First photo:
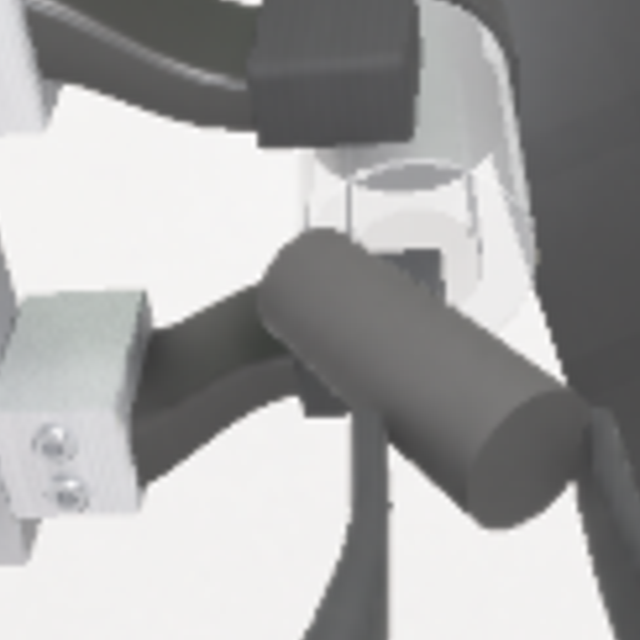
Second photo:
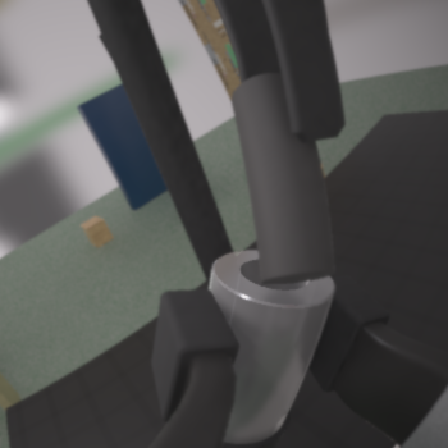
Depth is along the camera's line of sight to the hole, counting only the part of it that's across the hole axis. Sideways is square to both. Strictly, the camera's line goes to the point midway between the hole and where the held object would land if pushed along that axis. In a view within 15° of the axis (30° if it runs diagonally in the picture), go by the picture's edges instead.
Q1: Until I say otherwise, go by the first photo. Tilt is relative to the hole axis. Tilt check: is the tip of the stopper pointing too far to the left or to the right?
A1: left
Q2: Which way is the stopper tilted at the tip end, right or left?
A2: Left
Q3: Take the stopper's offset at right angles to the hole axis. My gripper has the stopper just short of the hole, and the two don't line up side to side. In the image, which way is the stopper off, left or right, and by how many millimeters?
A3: Left, 12 mm
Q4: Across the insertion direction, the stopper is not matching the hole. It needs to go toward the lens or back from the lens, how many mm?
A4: Back from the lens, 2 mm.
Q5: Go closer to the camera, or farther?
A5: Farther.
